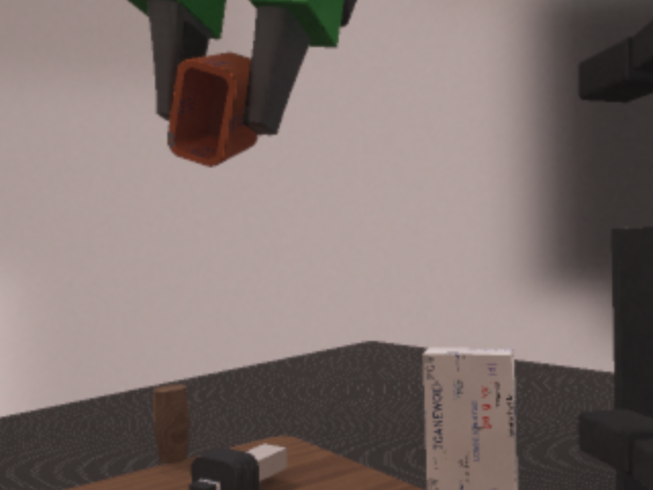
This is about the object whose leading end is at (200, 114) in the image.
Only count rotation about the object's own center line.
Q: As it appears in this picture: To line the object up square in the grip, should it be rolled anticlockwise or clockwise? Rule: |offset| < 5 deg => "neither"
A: Anticlockwise

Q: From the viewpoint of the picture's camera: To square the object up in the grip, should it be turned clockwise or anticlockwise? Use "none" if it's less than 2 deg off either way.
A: Anticlockwise
